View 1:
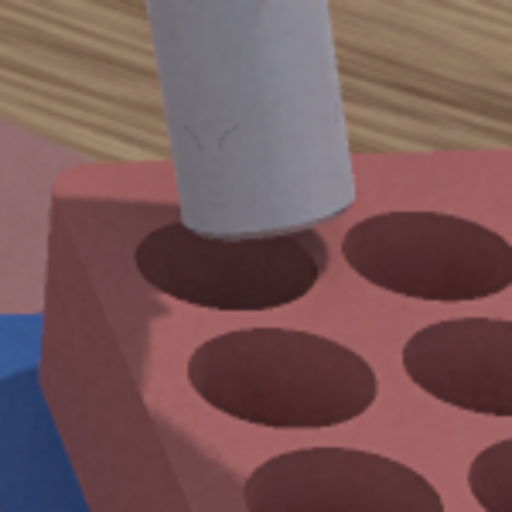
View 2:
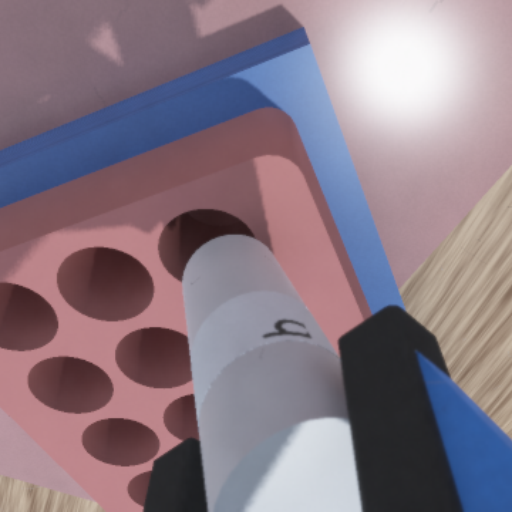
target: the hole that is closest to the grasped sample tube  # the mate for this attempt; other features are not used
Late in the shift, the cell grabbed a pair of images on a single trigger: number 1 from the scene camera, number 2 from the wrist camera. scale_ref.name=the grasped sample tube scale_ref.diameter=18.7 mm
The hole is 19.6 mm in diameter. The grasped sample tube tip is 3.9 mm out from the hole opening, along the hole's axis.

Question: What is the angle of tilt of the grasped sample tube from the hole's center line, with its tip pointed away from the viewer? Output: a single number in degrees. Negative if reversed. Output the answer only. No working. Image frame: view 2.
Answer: 18

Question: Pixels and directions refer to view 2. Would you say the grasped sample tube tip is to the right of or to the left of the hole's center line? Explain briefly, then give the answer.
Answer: Tip at (231,279), hole at (208,251)
Gap along the axis ≈ 3.9 mm
Pushed straight in, it lands at (232,266)
Its miss has a component of 25.8 px to the right
Scale that way ≈ 5.06 px/mm
Offset = 25.8 / 5.06 = 5.1 mm
So: Right

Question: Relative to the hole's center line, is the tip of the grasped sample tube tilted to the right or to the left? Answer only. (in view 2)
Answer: Left
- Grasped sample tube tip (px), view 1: (270,216)
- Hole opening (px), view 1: (226,264)
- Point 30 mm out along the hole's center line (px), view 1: (253,5)
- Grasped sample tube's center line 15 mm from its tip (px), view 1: (248,78)
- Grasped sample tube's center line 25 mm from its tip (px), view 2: (256,349)
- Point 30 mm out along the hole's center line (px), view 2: (186,380)
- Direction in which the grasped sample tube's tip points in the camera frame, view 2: [-0.22, -0.20, 0.95]
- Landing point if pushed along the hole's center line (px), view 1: (266,248)

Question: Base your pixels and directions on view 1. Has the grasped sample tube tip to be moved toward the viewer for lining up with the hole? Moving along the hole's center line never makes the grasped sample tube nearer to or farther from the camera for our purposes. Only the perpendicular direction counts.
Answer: Yes

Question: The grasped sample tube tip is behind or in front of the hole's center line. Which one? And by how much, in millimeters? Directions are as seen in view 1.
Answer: Behind, 4.3 mm
